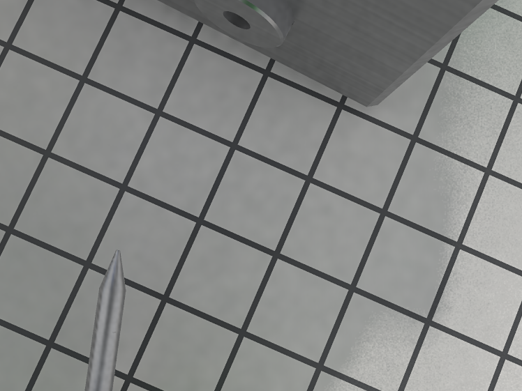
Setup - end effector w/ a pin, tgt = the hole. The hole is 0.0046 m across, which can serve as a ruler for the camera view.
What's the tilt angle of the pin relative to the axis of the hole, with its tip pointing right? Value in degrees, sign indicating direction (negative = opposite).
-20
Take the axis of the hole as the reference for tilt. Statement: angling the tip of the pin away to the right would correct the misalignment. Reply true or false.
true
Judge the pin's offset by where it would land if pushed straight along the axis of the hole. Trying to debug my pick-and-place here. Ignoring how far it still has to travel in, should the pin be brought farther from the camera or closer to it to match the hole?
Closer
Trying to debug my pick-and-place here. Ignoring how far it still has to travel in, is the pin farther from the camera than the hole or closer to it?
Farther
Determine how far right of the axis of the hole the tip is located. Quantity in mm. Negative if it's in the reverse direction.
+0.5
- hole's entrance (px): (236, 20)
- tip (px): (118, 250)
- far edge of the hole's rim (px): (234, 24)
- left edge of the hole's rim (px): (223, 12)
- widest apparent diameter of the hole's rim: 31 px
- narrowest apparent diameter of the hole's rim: 11 px
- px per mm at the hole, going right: 6.8
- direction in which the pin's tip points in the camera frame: [0.11, -0.99, 0.11]
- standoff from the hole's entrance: 38.4 mm
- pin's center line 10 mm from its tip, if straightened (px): (85, 311)
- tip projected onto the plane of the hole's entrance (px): (237, 26)
